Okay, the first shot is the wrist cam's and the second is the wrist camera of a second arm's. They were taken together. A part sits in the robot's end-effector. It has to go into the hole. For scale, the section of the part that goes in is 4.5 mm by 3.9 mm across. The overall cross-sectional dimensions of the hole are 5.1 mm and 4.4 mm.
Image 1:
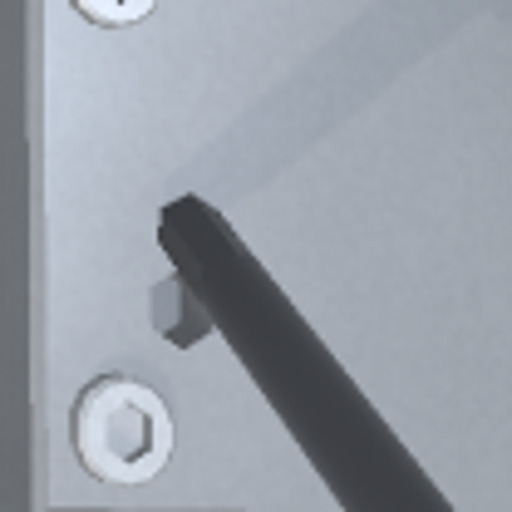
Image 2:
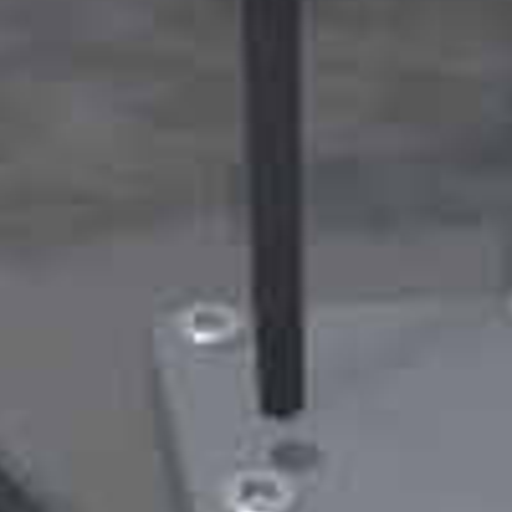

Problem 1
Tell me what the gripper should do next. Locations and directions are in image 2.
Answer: Tilt the part's rear end 3 degrees to the right and 20 degrees away from the viewer, pivoting on its leading end. Shift the part 1.7 mm to the right and 5.0 mm toward the viewer. Then slide it straight in.

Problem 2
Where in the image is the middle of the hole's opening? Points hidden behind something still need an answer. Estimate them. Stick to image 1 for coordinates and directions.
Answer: [182, 308]

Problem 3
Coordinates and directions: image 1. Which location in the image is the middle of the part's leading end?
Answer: [187, 224]

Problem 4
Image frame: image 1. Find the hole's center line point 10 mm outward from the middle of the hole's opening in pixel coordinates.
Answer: [250, 323]

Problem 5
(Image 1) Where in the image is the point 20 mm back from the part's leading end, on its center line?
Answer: [289, 363]

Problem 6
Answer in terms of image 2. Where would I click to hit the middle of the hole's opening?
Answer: [295, 456]

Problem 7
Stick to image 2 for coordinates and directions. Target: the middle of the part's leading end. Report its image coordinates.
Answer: [280, 403]

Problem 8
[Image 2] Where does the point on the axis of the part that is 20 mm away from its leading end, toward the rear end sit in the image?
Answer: [277, 262]

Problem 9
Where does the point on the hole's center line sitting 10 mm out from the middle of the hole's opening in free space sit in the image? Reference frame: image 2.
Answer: [301, 363]

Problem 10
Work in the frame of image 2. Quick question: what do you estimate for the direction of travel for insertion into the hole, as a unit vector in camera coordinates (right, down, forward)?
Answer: [-0.06, 0.82, 0.57]

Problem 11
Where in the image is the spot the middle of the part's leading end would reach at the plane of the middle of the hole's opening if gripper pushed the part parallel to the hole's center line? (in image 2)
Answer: [279, 423]

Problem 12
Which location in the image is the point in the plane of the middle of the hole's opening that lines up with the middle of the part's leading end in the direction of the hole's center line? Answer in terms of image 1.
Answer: [172, 222]
